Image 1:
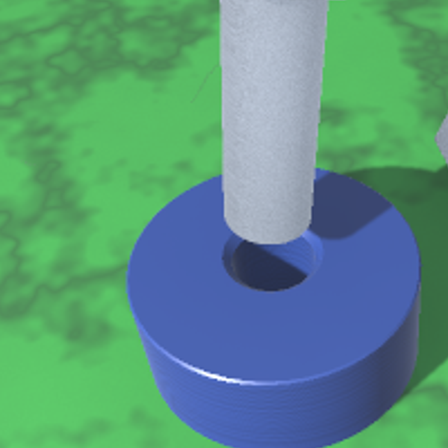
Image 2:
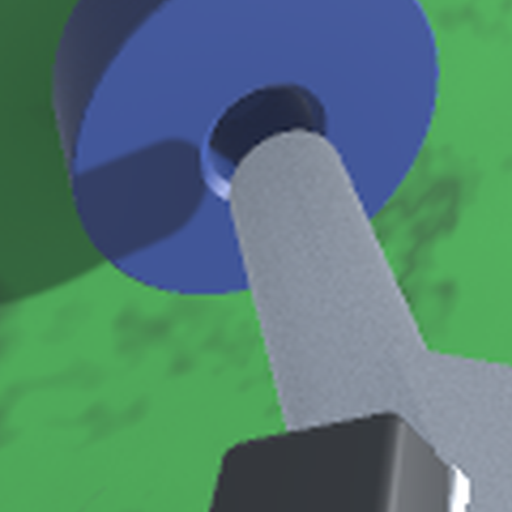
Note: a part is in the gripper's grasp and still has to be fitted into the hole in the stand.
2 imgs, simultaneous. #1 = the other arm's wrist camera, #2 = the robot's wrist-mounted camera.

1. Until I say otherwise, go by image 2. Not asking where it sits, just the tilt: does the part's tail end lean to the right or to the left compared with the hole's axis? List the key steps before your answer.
Tip at (286, 183)
30 mm back along its center line: (336, 326)
If it were straight, that would be at (363, 327)
The difference has a component of 23.1 px to the left
At about 9.07 px/mm, that's 23.1 / 9.07 = 2.5 mm
Its tail end leans asin(2.5 / 30) = 5° that way, so its tip points to the right
=> left
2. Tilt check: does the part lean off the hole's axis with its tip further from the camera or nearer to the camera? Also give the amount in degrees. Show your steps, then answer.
If it were straight, the part would be seen about 40° from end-on
It's seen about 35° from end-on
Its tail end leans 40 - 35 = 5° nearer to the camera, so its tip points further from the camera
=> 5° further
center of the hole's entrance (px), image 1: (272, 253)
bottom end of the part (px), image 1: (267, 213)
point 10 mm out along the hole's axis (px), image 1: (267, 217)
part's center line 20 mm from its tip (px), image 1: (270, 127)
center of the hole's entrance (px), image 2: (265, 142)
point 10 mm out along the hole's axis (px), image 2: (285, 179)
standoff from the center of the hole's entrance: 10.9 mm
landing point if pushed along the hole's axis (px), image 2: (264, 142)
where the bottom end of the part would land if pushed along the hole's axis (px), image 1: (273, 253)
